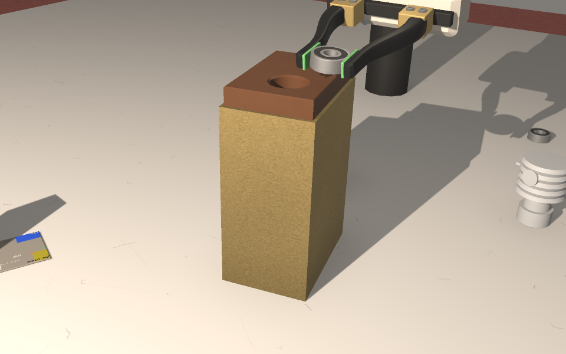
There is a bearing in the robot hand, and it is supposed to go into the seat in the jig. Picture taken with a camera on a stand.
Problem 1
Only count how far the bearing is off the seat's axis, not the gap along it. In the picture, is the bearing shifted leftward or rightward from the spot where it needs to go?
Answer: It's shifted rightward.
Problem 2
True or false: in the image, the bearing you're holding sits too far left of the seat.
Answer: False
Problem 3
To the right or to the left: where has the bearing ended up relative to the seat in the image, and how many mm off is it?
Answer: To the right, 23.1 mm
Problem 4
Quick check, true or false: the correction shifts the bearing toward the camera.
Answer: False
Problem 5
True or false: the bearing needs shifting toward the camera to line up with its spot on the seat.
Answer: False
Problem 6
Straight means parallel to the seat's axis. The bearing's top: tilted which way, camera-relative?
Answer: Toward the camera.
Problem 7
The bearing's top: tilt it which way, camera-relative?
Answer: Away from the camera.
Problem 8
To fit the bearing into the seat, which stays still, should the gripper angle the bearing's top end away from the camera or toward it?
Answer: Angle the top end 6 degrees away from the camera.
